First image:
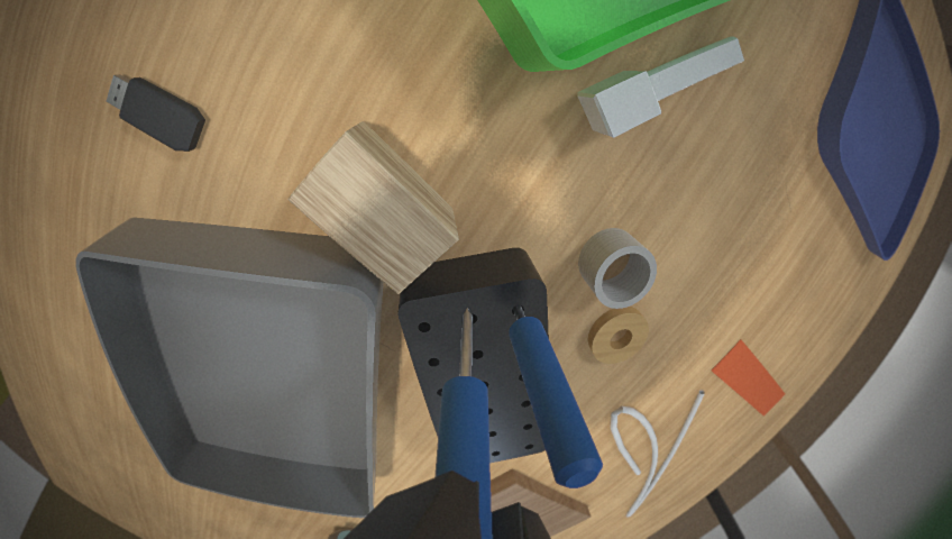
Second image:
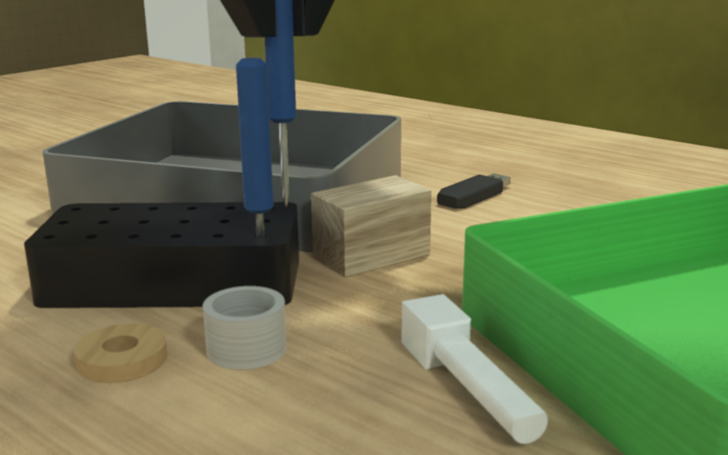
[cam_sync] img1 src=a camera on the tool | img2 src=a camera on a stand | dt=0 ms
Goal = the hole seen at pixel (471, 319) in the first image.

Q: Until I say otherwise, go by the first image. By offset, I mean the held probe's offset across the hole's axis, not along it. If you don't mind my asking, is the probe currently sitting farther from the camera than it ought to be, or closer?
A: closer

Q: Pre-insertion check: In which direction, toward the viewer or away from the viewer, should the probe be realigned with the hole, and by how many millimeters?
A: Away from the viewer, 9.0 mm

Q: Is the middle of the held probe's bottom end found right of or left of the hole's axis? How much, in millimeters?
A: left, 0.5 mm

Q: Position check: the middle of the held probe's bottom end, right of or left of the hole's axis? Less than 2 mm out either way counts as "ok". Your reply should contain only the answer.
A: ok

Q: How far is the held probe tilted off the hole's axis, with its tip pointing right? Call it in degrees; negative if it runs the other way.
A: 7

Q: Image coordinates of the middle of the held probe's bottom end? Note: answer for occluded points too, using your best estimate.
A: (467, 308)

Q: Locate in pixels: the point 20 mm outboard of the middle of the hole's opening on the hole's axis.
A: (478, 354)

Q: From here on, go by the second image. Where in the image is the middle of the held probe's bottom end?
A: (286, 206)

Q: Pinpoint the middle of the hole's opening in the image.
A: (265, 221)

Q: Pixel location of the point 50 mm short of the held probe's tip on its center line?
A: (281, 86)

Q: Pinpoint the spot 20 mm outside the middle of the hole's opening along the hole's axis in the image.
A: (262, 175)

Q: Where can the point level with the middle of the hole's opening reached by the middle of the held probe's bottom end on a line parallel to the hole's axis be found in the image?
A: (286, 220)

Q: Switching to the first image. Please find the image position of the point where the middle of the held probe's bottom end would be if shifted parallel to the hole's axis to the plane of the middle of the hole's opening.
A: (465, 298)

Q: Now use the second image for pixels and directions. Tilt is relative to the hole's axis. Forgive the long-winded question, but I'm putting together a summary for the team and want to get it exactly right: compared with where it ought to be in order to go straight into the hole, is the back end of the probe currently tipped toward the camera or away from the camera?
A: Away

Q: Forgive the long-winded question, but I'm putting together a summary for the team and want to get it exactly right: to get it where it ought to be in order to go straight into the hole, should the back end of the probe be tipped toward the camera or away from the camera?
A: Toward
